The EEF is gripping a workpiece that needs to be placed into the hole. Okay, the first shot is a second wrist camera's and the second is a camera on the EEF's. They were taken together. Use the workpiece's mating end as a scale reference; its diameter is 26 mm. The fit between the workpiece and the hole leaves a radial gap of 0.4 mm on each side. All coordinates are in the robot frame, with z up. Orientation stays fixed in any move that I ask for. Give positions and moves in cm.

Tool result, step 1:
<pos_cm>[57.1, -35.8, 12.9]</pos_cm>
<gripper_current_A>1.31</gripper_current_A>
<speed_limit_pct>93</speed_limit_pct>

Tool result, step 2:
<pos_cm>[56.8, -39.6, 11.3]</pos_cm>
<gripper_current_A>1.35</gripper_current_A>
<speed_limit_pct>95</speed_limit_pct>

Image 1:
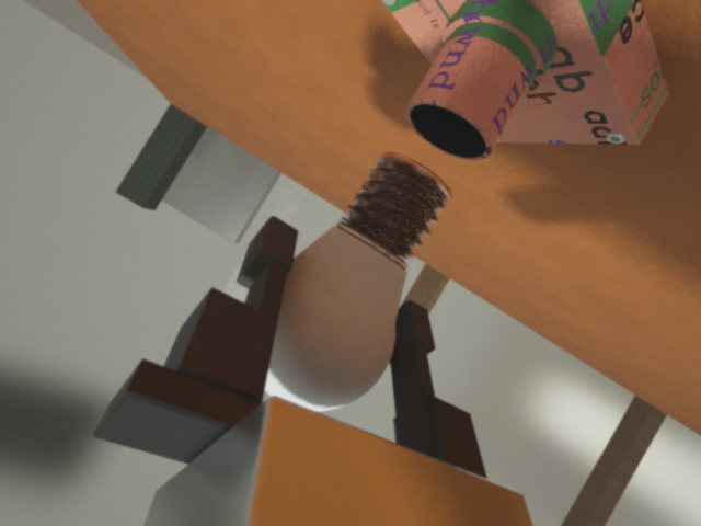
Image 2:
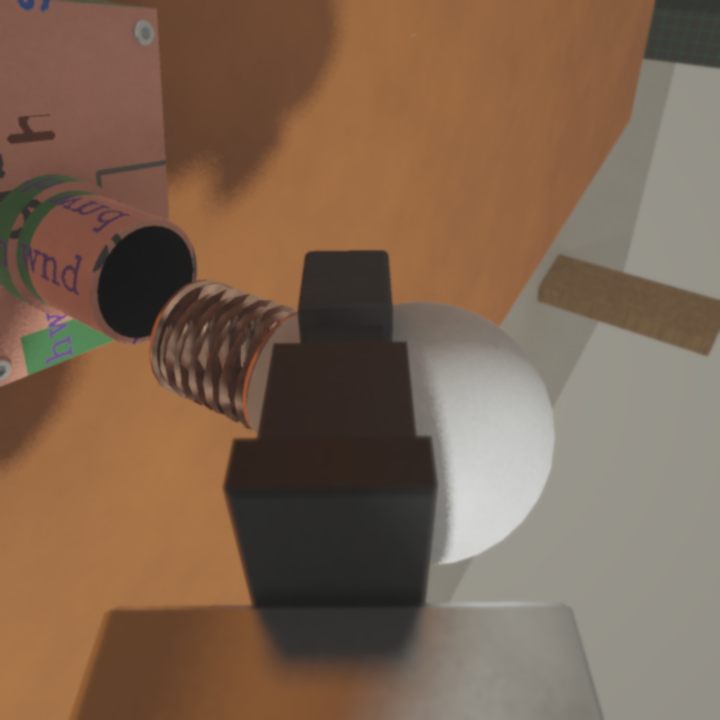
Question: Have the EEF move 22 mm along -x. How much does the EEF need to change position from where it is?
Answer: [-2.2, 0.0, 0.0]

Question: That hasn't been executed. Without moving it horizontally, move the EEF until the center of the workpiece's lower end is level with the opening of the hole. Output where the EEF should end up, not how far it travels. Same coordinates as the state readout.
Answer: [56.8, -39.6, 9.4]

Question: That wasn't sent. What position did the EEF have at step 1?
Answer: [57.1, -35.8, 12.9]
